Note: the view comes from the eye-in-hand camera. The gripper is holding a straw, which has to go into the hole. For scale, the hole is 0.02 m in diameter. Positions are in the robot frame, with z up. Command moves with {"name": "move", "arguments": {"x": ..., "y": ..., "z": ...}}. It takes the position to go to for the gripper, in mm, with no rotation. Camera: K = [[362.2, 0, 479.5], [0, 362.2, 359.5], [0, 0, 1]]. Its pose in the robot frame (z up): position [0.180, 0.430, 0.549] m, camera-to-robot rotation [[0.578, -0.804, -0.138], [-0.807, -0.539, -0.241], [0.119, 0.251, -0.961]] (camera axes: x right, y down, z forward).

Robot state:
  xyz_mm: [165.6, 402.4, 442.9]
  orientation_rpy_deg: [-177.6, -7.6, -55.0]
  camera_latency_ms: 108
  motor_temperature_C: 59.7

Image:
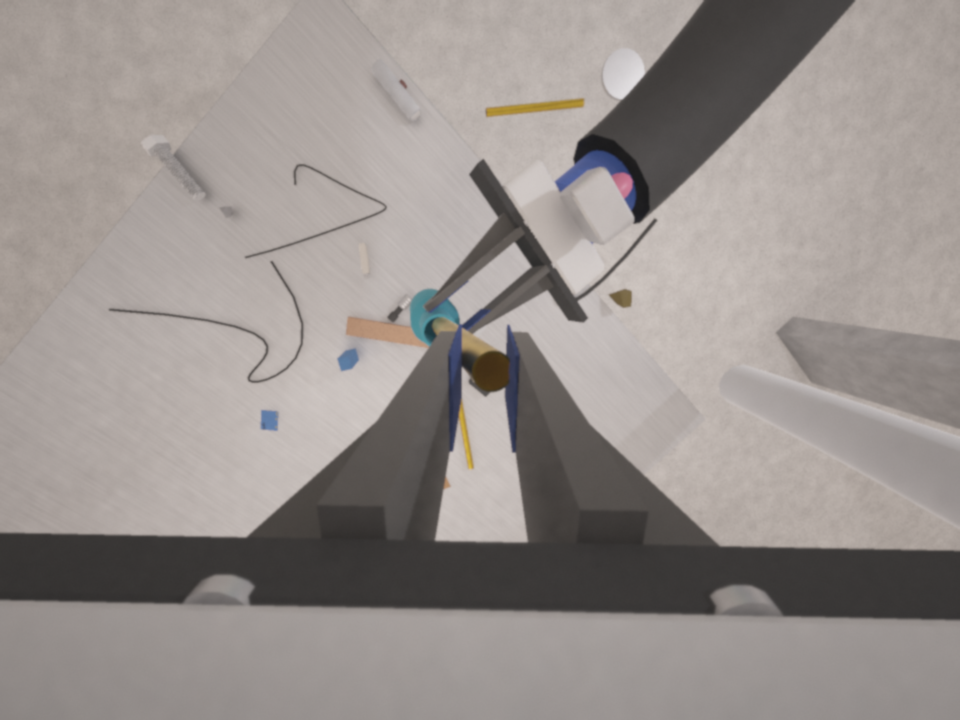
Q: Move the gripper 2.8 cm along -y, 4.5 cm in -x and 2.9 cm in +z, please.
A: {"name": "move", "arguments": {"x": 120.6, "y": 374.4, "z": 471.9}}
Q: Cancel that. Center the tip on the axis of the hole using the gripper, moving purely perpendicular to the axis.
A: {"name": "move", "arguments": {"x": 160.0, "y": 398.6, "z": 442.6}}
